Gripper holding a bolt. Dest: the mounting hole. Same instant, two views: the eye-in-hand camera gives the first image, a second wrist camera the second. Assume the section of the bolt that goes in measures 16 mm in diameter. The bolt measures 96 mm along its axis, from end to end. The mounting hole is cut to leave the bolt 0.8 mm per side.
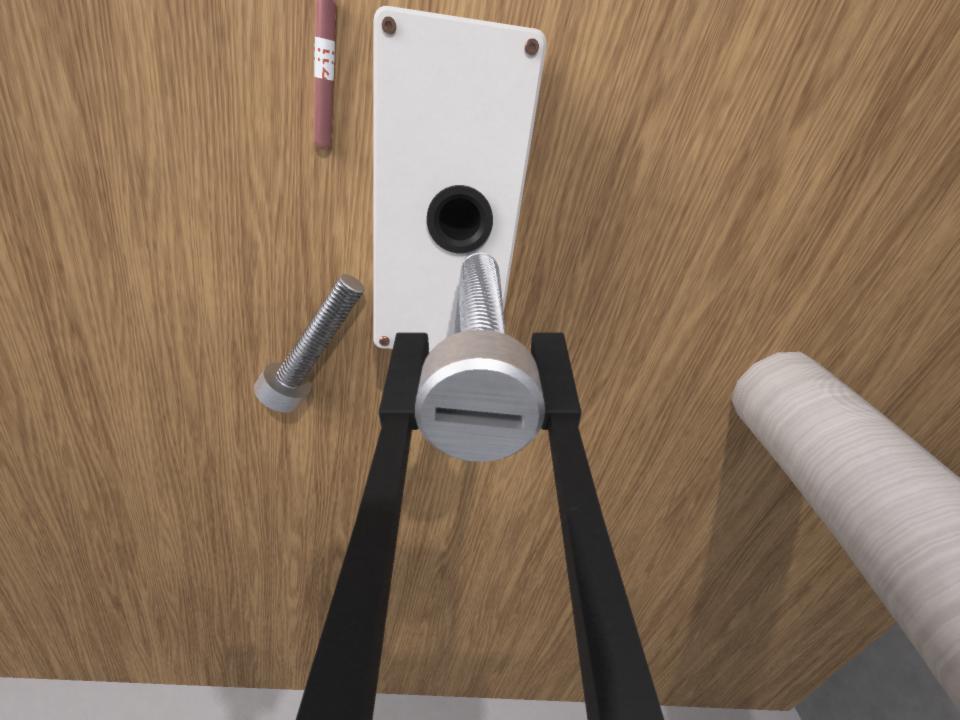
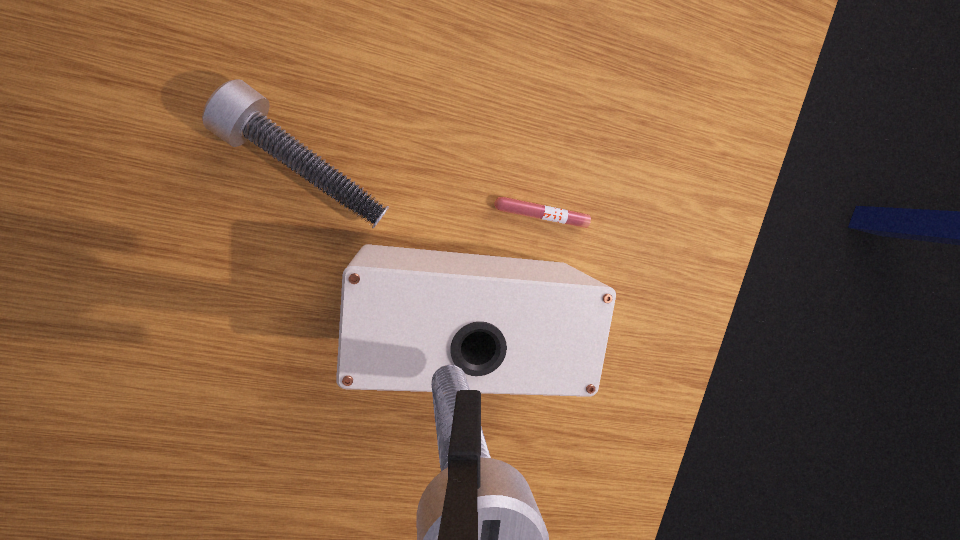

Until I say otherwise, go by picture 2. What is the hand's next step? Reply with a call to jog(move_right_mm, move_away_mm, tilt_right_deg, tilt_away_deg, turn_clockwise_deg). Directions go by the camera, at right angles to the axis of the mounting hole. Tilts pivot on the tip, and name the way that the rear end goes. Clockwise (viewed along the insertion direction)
jog(17.7, -3.2, -1, 3, 0)

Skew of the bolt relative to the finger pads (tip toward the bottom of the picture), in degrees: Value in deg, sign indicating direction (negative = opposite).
0
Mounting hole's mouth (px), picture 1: (460, 221)
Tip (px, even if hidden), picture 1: (479, 270)
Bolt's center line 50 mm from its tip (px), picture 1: (479, 326)
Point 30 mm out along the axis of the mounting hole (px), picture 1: (461, 243)
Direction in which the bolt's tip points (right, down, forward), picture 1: [0.00, -0.52, 0.85]
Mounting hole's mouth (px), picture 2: (479, 350)
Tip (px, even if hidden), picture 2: (448, 380)
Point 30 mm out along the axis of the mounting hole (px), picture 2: (490, 378)
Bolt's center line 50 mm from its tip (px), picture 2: (461, 443)
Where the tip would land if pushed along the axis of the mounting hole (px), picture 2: (446, 366)
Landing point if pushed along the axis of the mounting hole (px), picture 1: (478, 258)

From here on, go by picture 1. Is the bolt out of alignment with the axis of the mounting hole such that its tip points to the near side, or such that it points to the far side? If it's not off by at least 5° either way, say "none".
none

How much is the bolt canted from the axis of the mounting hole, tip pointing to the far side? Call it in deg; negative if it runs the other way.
0
